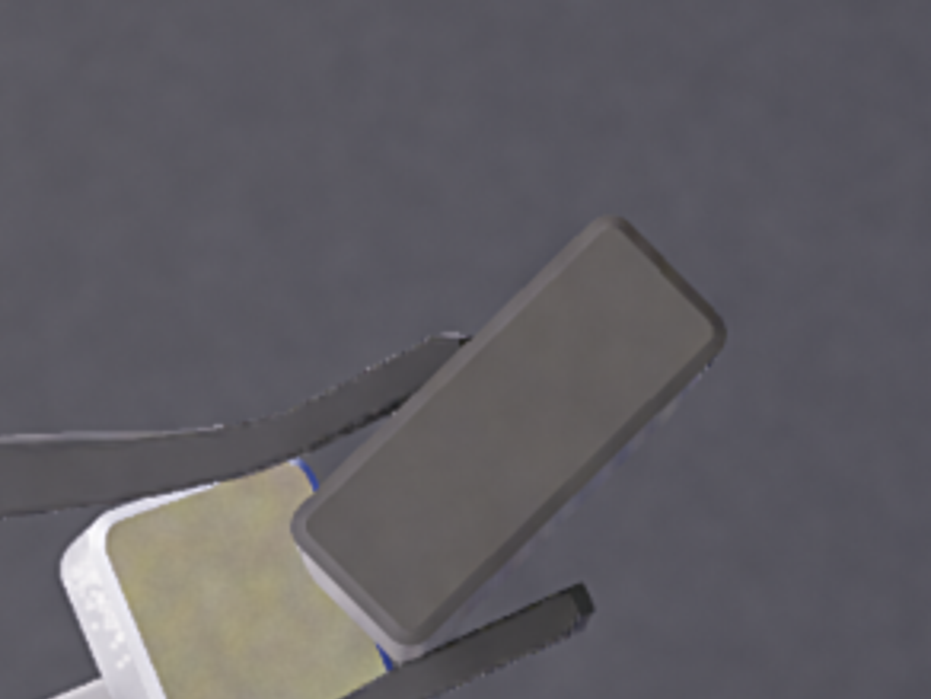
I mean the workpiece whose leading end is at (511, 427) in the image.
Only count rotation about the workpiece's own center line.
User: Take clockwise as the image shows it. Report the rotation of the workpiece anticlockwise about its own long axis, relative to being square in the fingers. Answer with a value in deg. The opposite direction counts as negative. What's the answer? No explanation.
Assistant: 21
